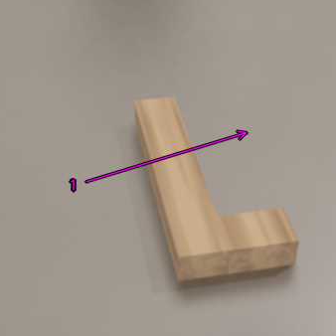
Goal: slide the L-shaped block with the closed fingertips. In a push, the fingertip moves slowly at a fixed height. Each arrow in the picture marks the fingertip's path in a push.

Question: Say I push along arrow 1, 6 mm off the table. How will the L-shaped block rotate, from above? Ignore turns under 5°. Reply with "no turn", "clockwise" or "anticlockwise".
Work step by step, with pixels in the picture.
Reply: The push goes from (86, 181) to (246, 132).
In the picture, it goes mostly right.
The center of mass is at (190, 189).
The push's line passes above the center of mass.
Pushing right, above the center of mass, turns it clockwise.
Answer: clockwise
